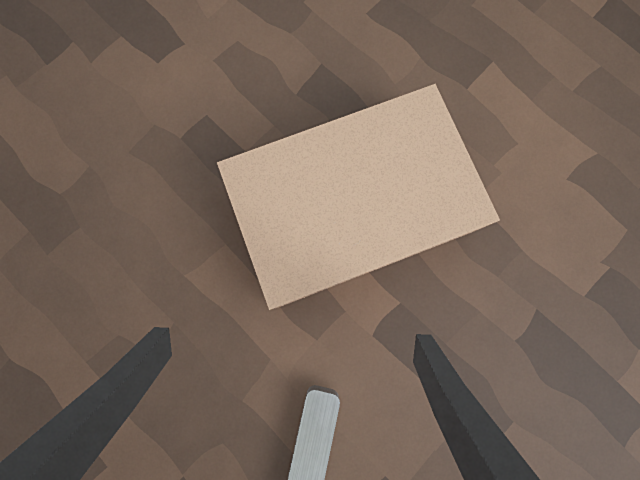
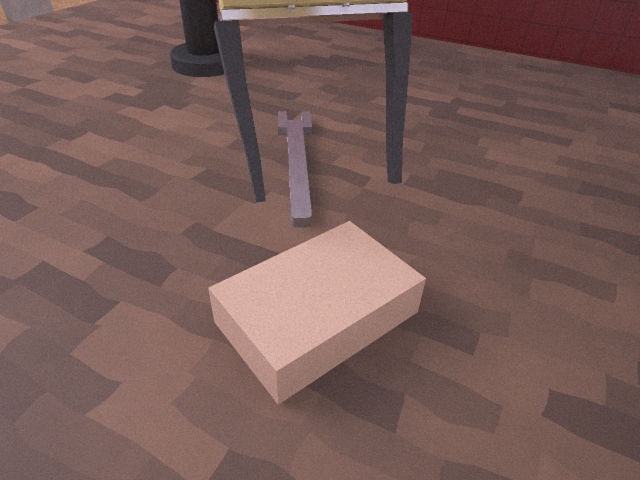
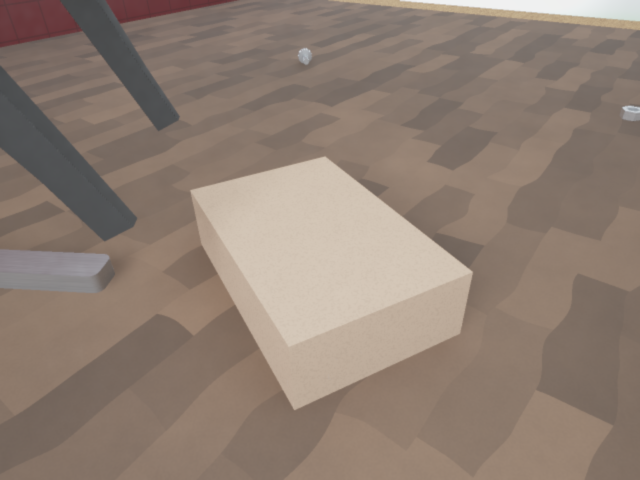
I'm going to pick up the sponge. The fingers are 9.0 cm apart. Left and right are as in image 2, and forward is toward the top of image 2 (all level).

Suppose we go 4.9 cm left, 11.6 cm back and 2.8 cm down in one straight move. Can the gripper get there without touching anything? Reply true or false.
false
